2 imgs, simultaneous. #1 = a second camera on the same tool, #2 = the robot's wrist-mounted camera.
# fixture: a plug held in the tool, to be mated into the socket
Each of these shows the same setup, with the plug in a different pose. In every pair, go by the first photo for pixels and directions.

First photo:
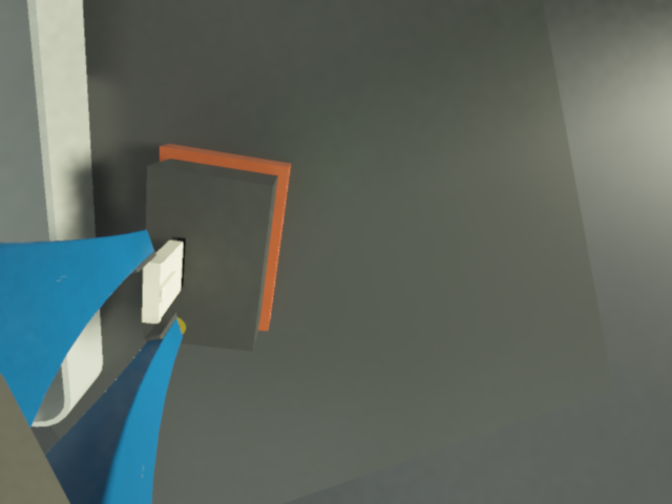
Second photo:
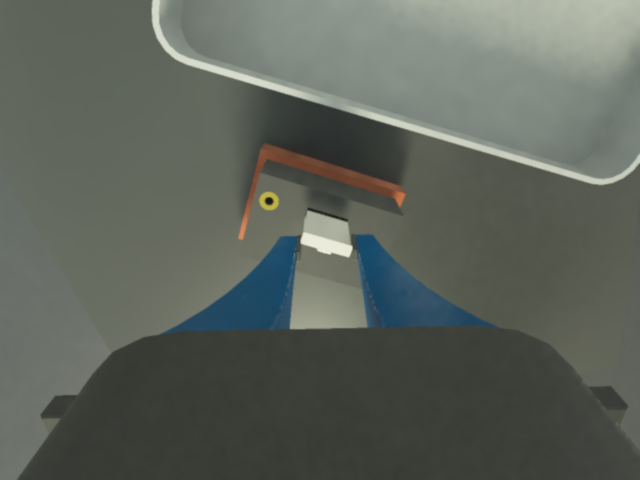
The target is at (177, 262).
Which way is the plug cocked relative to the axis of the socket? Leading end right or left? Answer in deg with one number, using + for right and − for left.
0

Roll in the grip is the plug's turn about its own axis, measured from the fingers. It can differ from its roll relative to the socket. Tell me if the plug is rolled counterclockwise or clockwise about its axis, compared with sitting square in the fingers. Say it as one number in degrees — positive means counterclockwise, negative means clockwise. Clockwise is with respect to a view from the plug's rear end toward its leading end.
-19

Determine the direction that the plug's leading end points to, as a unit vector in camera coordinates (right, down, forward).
[-0.07, -0.33, 0.94]

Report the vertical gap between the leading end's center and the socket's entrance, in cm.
0.29 cm

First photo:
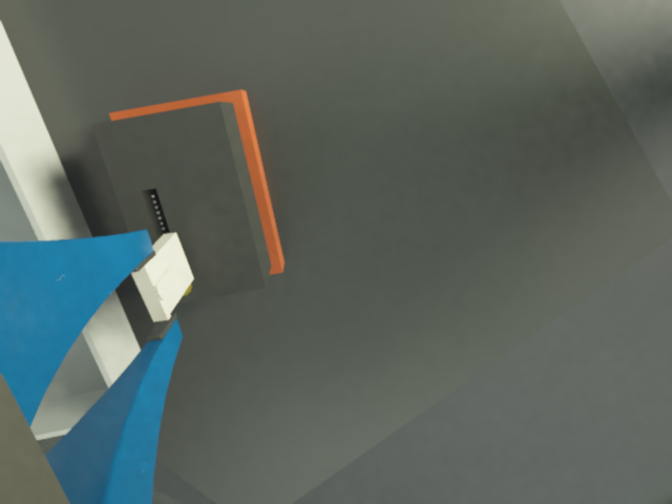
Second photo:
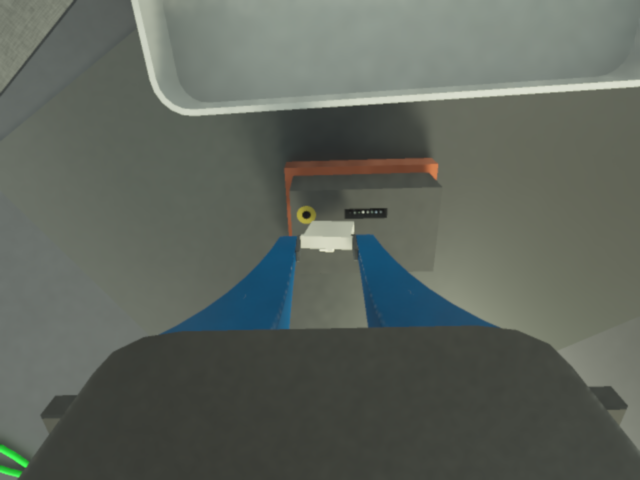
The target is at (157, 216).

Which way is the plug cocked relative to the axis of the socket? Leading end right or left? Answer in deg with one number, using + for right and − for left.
6

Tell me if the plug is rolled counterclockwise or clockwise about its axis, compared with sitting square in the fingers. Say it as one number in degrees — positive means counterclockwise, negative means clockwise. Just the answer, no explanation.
-1

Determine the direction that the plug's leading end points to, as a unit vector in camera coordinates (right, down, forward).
[0.05, -0.47, 0.88]

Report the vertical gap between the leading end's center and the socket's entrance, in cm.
0.31 cm

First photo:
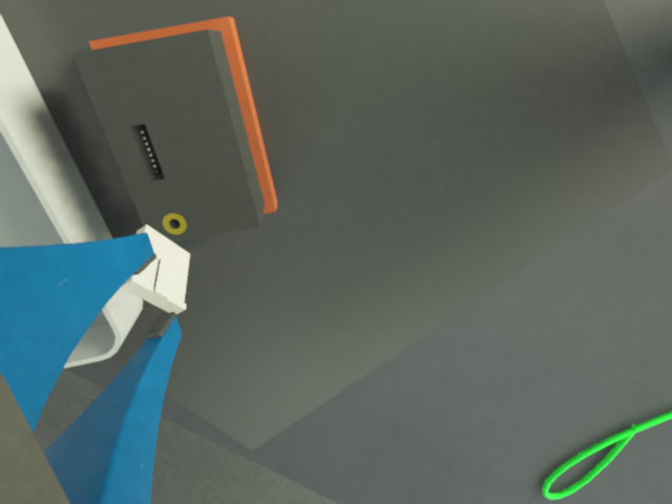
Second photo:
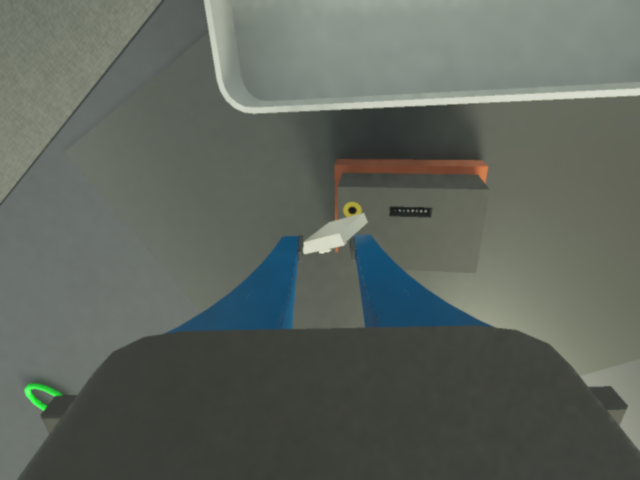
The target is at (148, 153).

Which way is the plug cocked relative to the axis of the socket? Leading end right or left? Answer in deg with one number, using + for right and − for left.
-4

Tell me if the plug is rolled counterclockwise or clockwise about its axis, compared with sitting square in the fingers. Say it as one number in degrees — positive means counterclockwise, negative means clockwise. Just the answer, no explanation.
25

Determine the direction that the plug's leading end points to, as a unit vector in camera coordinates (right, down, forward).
[-0.14, -0.74, 0.65]

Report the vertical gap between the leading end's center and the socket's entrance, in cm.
1.42 cm

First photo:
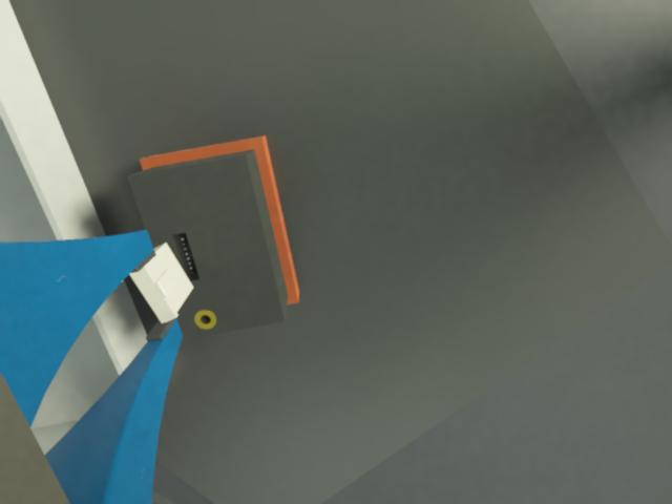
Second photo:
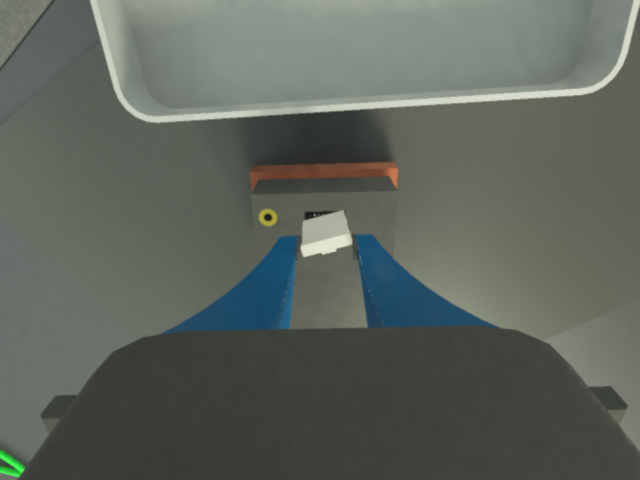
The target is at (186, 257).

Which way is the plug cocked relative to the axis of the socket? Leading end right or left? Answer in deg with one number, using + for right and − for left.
-2

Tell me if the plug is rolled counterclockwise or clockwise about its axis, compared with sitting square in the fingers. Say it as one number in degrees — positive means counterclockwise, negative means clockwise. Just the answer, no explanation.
14

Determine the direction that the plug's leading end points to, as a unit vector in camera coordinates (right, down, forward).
[-0.08, -0.29, 0.95]

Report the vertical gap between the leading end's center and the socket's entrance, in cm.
0.88 cm

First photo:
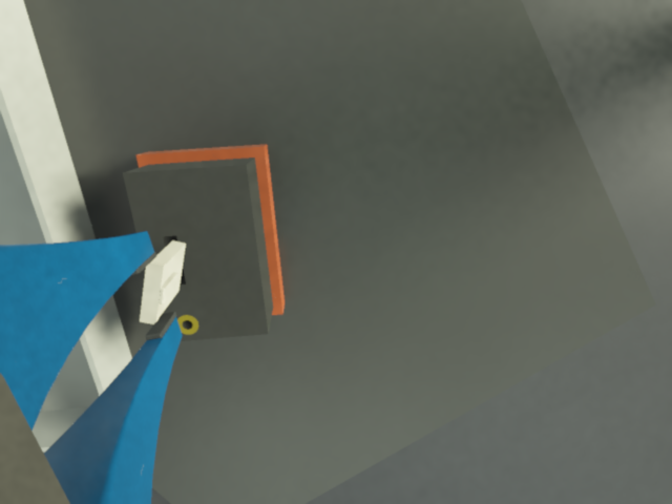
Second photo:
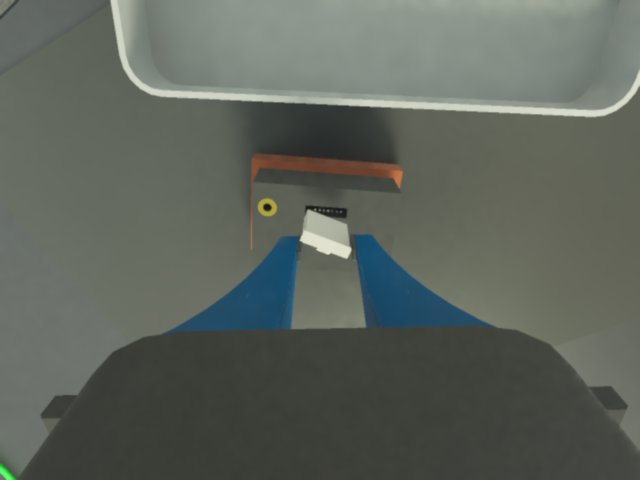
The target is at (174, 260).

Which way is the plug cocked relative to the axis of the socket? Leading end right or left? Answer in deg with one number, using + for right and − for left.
0

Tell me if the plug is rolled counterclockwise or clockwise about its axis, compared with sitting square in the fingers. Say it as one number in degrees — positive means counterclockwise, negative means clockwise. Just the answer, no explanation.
-24

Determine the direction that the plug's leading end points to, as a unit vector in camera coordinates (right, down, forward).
[-0.05, -0.33, 0.94]

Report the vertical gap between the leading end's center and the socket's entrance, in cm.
0.56 cm

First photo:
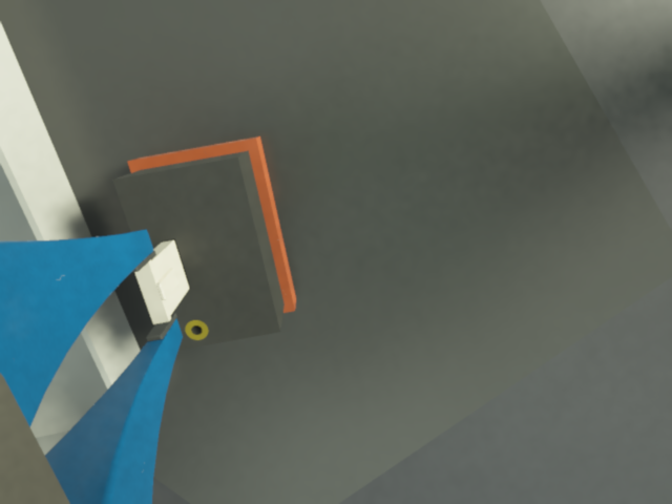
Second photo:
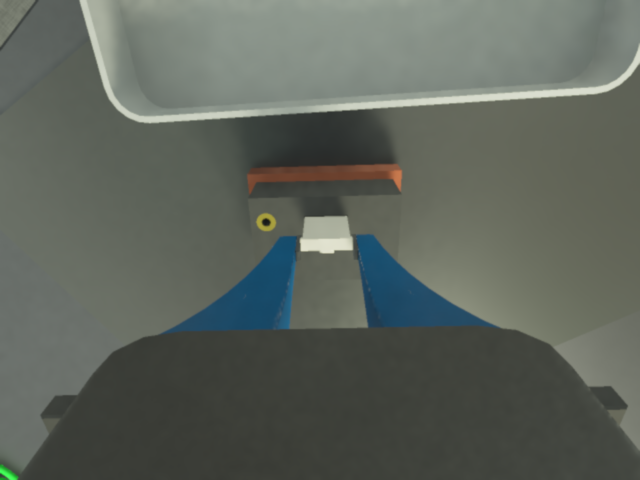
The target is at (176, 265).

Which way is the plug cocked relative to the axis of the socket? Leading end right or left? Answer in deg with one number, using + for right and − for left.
0

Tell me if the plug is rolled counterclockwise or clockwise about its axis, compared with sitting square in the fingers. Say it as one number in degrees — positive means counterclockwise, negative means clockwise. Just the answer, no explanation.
0

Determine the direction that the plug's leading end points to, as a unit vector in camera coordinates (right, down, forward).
[-0.05, -0.33, 0.94]

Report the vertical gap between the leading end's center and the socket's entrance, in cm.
0.01 cm
